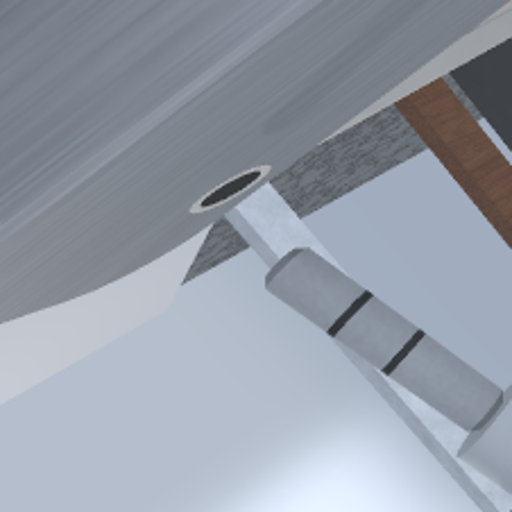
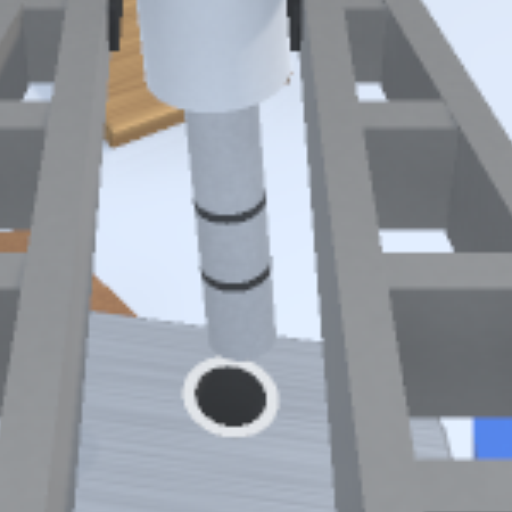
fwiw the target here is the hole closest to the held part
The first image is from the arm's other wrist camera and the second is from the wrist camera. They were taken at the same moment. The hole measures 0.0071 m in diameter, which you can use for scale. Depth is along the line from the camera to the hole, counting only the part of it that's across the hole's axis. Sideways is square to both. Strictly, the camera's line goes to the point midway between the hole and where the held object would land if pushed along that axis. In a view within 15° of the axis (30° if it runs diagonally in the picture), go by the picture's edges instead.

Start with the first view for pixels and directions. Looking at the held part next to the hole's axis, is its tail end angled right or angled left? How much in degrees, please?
right, 13 degrees
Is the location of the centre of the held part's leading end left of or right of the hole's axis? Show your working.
Tip at (280, 263), hole at (231, 188)
Gap along the axis ≈ 10.4 mm
Pushed straight in, it lands at (218, 191)
Its miss has a component of 11.9 px left
Scale that way ≈ 9.97 px/mm
Offset = 11.9 / 9.97 = 1.2 mm
=> left
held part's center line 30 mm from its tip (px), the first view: (491, 414)
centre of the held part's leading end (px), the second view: (242, 343)
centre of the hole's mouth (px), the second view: (230, 396)
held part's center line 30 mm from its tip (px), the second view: (218, 70)
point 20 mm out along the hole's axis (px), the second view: (255, 253)
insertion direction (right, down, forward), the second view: [-0.10, 0.84, 0.54]
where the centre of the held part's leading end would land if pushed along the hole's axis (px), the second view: (230, 415)
